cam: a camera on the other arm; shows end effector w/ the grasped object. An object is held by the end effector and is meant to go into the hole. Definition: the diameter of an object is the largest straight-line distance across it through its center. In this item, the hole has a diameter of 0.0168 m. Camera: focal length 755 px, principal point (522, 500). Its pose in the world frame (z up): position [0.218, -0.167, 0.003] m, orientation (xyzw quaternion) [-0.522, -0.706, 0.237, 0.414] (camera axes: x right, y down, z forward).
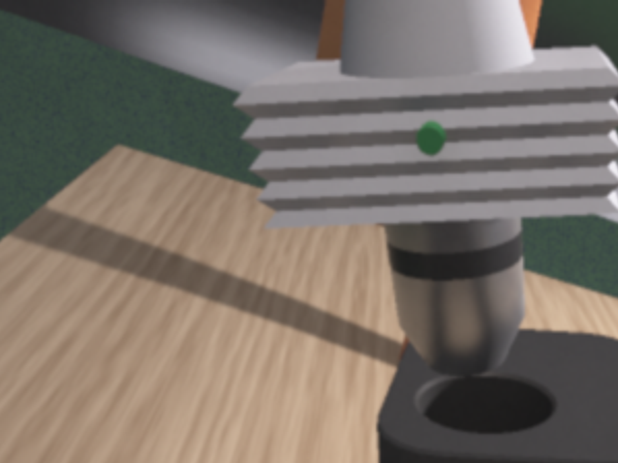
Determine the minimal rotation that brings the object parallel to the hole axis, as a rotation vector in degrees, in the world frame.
[-5, -3, -1]
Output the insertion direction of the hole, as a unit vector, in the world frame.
[0.00, 0.29, -0.96]
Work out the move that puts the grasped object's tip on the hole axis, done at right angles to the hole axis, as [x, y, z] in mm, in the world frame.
[-0.5, 2.4, 0.7]
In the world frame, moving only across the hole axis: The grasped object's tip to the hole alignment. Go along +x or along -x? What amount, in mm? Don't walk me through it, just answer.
-x, 0.5 mm
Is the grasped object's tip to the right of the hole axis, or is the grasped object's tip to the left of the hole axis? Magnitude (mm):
left, 2.6 mm
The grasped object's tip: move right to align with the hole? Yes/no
yes
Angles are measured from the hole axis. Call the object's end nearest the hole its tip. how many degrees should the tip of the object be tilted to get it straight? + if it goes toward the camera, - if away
+2°
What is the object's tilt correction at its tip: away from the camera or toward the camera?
The tip needs 2° toward the camera.
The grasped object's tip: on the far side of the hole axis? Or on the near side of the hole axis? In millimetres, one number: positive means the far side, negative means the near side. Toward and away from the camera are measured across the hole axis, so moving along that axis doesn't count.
-0.1
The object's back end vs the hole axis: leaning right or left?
left
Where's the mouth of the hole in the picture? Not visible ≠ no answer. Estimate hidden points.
(486, 400)
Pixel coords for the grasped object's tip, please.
(466, 358)
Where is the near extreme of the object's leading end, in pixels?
(465, 376)
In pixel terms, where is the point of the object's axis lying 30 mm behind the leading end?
(438, 74)
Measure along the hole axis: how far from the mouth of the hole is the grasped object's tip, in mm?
5.4 mm
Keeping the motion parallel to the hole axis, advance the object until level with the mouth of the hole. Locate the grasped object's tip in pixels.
(465, 399)
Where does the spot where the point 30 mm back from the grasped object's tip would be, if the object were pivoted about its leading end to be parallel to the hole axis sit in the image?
(470, 73)
